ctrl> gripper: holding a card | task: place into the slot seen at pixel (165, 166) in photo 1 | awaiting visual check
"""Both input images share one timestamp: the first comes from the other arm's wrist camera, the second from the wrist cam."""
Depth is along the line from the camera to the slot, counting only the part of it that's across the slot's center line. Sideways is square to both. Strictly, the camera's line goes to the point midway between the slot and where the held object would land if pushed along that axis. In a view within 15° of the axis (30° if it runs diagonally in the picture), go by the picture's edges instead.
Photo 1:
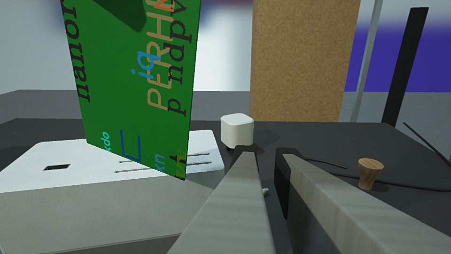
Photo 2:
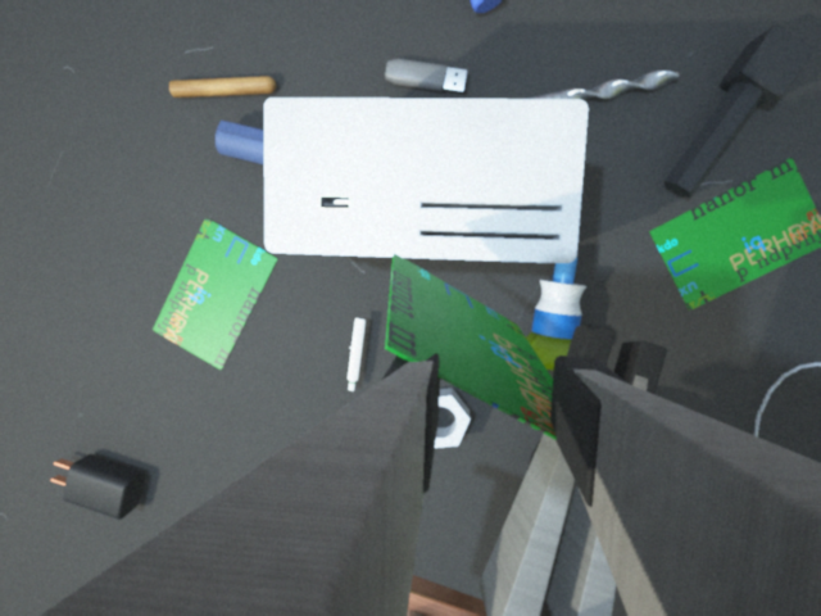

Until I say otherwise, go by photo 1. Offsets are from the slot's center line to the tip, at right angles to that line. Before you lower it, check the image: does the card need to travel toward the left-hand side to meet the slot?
No

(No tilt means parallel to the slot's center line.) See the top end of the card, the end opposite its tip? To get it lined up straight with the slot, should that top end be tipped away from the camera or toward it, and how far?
Away from the camera, 12 degrees.

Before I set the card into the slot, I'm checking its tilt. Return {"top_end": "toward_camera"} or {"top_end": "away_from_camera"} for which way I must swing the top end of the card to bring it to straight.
{"top_end": "away_from_camera"}

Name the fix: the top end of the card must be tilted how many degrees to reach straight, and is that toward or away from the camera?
12 degrees away from the camera

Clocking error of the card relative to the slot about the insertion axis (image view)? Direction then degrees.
CW 29 deg

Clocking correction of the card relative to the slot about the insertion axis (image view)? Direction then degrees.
CCW 29 deg

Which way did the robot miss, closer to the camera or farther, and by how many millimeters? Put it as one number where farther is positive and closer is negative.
-18.7 mm

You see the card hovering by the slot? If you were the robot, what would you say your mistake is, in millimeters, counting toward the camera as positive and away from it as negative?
+18.7 mm

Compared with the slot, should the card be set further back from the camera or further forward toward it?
Further back

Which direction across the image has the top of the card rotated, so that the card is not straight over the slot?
Right

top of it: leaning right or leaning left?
right

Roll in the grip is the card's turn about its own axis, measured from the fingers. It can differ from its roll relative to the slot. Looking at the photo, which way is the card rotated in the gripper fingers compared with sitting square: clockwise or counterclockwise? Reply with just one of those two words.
clockwise
